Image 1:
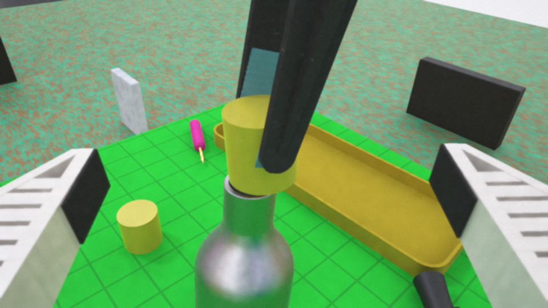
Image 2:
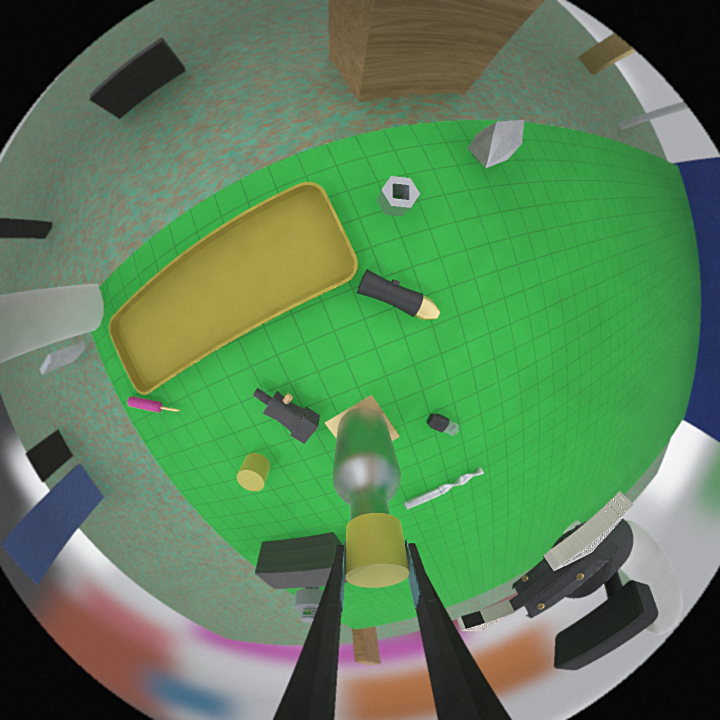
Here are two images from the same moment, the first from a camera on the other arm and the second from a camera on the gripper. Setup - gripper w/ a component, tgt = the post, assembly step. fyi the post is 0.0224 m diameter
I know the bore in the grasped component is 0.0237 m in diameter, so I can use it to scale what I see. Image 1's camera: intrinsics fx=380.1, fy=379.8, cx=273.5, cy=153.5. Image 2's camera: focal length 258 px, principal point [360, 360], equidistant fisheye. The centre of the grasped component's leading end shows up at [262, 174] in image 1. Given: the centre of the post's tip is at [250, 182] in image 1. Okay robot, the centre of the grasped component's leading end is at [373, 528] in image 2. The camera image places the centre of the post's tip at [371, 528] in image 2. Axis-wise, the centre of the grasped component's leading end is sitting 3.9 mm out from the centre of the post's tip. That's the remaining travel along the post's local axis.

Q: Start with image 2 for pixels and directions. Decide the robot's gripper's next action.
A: Swing the component's rear end 7° toward the viewer, pivoting on its leading end. Move the component 1 mm to the left and 5 mm away from the viewer. Then guide it straight on.
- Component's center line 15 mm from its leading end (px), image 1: [261, 142]
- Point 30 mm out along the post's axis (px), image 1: [255, 116]
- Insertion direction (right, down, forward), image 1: [-0.09, 0.86, 0.51]
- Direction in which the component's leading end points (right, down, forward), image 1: [0.02, 0.84, 0.54]
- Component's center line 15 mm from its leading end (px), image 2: [375, 552]
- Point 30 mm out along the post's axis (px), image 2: [375, 573]
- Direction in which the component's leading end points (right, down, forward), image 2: [-0.02, -0.30, 0.95]
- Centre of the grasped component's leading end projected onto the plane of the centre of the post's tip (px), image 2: [373, 523]
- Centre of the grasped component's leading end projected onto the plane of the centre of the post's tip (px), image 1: [262, 182]
